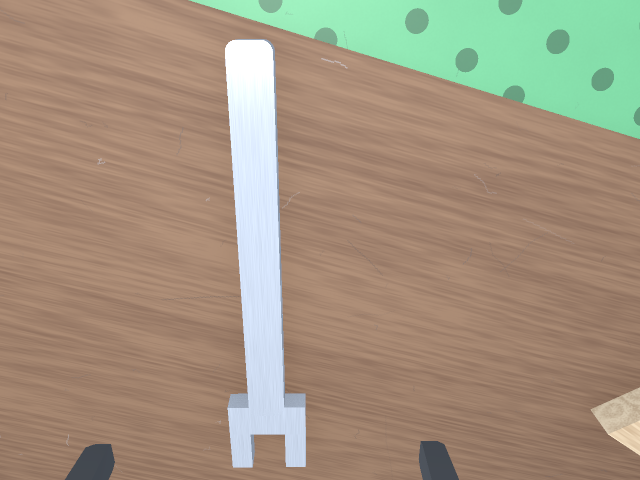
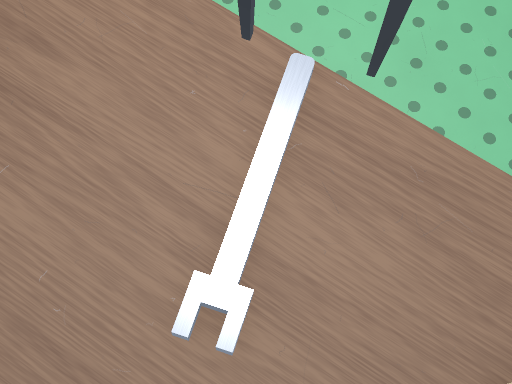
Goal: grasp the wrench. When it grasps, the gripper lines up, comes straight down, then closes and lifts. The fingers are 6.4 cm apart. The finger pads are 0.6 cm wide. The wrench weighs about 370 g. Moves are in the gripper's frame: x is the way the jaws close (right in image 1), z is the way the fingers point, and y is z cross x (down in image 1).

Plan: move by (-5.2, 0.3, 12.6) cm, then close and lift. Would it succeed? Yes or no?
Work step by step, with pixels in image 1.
Open fingertips: (100, 232) and (246, 231)
Their height above the table: 0.6 cm
Way in: a finger hits the wrench at (252, 229).
Answer: No

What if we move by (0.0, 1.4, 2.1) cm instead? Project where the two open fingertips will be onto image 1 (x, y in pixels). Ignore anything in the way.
(152, 427) and (399, 425)
